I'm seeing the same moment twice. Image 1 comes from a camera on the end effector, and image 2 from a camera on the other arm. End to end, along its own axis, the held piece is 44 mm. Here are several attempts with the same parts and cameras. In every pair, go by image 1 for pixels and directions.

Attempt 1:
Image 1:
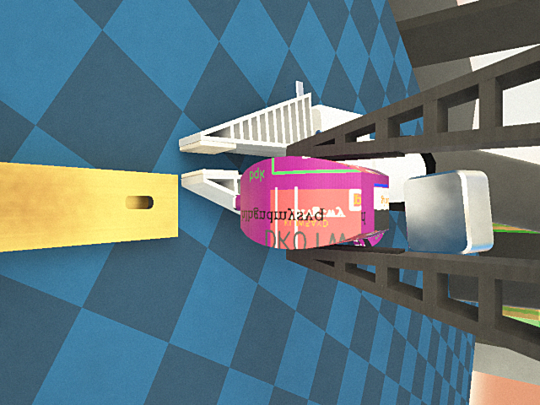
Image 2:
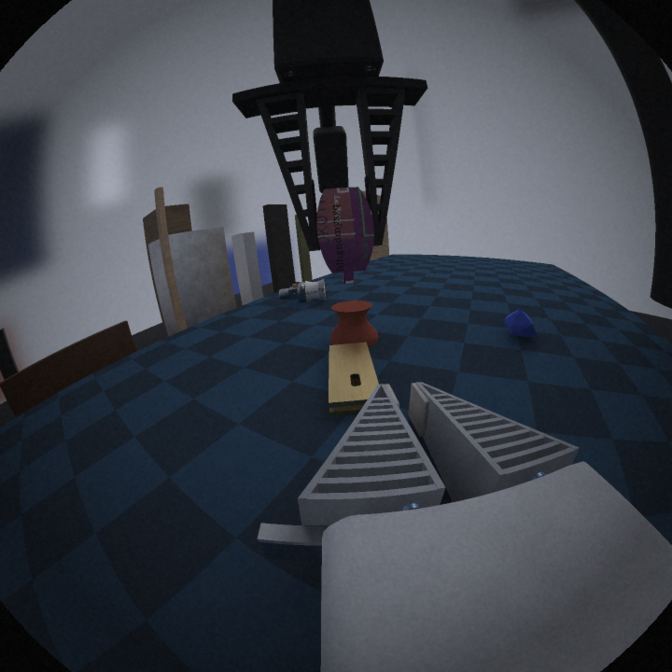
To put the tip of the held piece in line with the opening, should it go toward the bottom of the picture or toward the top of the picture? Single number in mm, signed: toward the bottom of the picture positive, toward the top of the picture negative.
0.0

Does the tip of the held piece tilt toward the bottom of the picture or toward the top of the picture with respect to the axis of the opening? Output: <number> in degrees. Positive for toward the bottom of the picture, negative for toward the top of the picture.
0

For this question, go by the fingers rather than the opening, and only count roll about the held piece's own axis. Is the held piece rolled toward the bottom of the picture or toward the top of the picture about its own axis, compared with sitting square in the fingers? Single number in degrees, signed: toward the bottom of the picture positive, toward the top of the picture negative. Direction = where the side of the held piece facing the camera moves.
0

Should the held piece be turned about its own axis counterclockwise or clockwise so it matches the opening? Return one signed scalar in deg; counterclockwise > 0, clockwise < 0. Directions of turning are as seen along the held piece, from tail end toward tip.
0

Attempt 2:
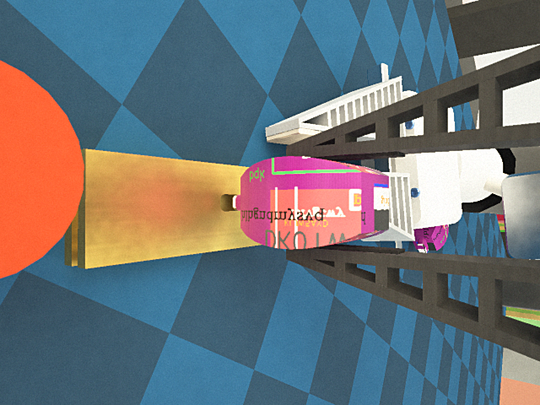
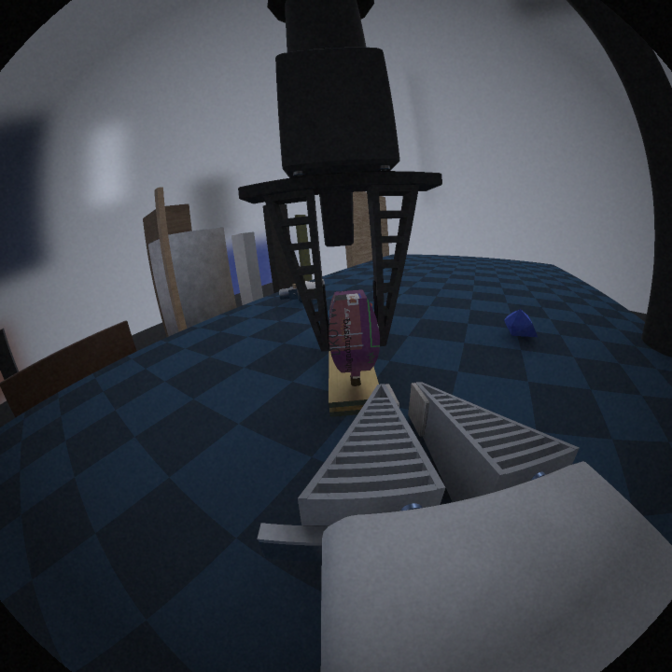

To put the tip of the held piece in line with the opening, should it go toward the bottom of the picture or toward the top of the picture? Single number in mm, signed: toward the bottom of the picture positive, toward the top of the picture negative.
0.1

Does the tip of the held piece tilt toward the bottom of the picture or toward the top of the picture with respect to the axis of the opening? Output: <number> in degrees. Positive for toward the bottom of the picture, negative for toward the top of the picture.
0

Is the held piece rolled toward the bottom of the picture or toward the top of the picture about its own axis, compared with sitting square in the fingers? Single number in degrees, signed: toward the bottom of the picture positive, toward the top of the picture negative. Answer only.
0

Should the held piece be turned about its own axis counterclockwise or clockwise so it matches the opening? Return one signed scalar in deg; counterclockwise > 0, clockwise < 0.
0

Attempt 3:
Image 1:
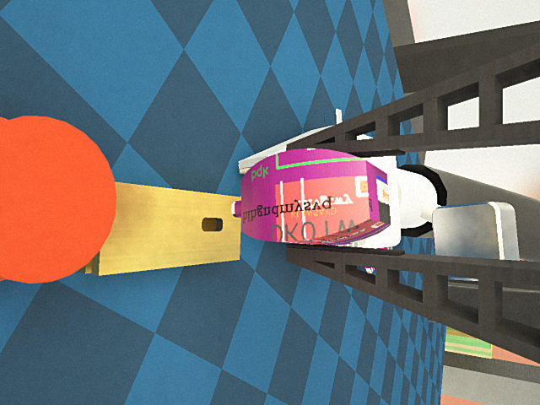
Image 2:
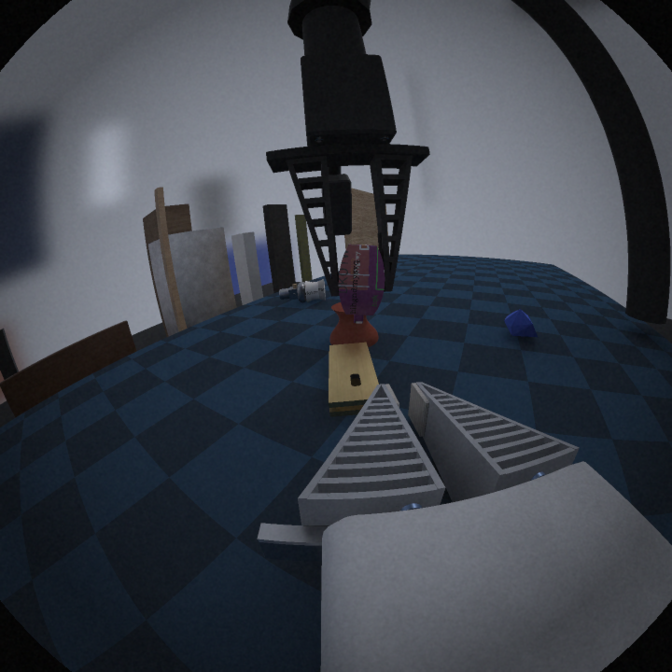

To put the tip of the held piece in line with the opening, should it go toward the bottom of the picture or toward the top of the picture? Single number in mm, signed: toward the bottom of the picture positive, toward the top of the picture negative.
5.2

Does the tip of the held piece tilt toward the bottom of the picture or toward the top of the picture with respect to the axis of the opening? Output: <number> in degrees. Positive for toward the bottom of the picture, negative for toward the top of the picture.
7

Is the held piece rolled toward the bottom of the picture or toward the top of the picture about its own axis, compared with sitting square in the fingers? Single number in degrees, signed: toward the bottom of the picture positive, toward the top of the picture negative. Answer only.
-7

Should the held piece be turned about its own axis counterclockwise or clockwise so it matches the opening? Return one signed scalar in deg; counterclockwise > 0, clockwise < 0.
4
